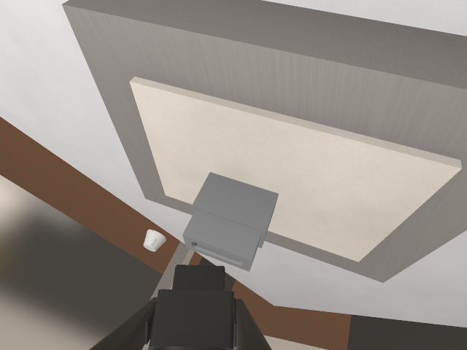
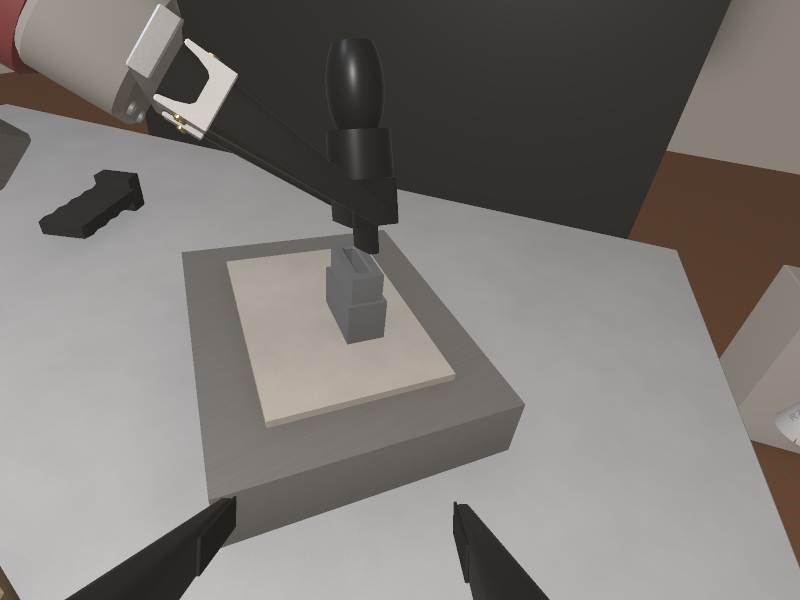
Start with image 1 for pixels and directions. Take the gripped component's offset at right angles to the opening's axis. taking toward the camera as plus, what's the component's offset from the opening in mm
-3.6 mm

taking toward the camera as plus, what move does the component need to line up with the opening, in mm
+3.6 mm

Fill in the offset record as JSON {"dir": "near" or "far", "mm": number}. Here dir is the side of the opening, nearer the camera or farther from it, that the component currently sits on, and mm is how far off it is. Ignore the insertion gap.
{"dir": "far", "mm": 3.6}

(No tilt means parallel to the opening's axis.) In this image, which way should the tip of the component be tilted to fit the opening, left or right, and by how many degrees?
Right, 19 degrees

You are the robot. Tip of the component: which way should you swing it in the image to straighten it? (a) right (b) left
a

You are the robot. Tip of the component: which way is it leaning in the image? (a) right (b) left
b

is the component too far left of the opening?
yes

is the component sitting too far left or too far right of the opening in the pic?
too far left
